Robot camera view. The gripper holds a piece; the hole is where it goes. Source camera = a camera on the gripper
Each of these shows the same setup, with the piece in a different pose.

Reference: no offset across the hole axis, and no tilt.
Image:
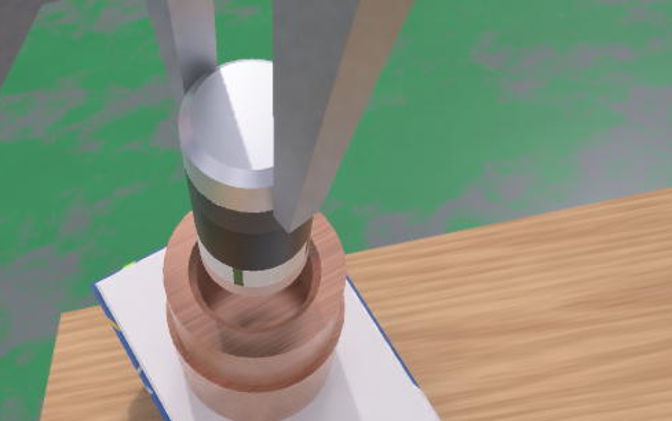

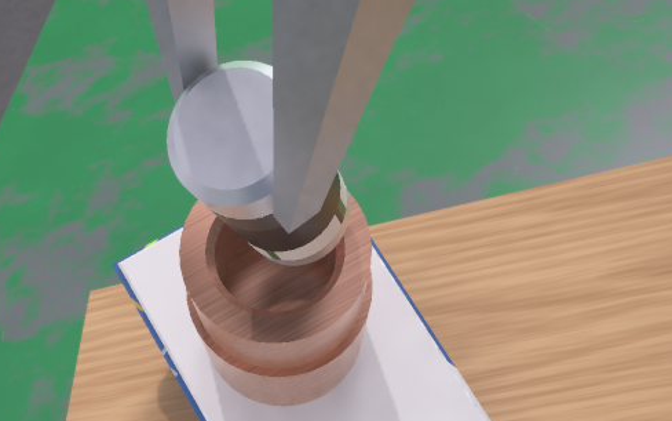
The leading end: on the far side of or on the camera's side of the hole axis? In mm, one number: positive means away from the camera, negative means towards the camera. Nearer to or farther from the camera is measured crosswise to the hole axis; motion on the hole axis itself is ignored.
6.3
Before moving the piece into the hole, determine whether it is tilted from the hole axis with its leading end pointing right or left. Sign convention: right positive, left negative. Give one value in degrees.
12
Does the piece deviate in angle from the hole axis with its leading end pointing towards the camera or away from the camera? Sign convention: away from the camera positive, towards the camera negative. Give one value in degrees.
8

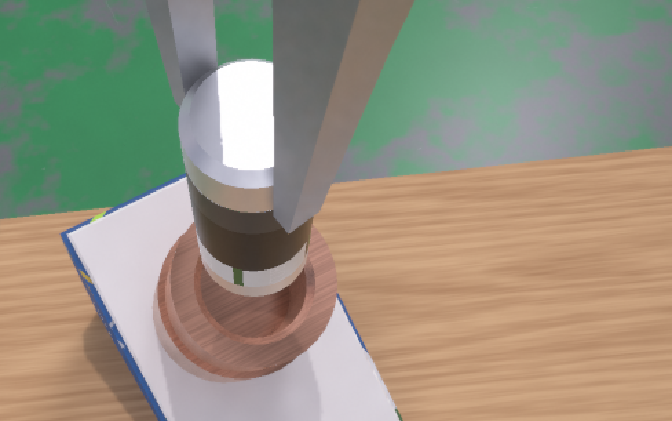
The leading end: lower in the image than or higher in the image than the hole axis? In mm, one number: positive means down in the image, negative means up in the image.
-3.2
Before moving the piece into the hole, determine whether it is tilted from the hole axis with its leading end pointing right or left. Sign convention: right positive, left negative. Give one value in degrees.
10
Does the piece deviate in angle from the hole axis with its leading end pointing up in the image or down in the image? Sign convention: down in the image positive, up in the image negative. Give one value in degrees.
14

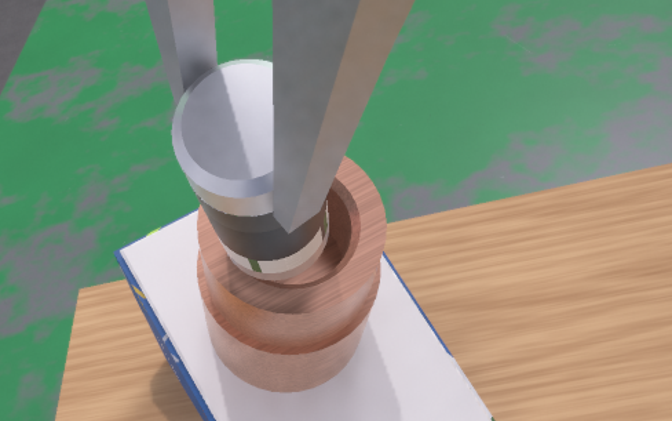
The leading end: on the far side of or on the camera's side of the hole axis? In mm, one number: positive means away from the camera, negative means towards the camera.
-3.6
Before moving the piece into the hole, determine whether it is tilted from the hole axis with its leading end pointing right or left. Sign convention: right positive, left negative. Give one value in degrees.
7
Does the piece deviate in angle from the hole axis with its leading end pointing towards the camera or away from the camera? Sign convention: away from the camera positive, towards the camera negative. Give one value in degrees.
7

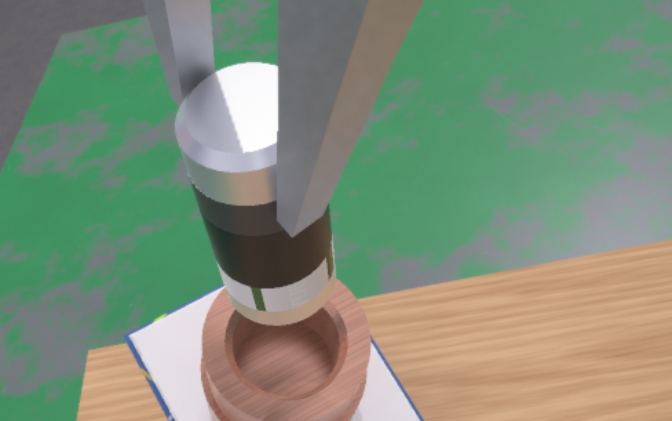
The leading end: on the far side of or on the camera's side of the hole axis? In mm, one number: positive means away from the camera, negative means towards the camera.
2.5
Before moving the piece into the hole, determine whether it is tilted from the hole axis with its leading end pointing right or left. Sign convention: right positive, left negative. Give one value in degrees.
9
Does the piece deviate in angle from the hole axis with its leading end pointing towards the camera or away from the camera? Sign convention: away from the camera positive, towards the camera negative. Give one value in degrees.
-12
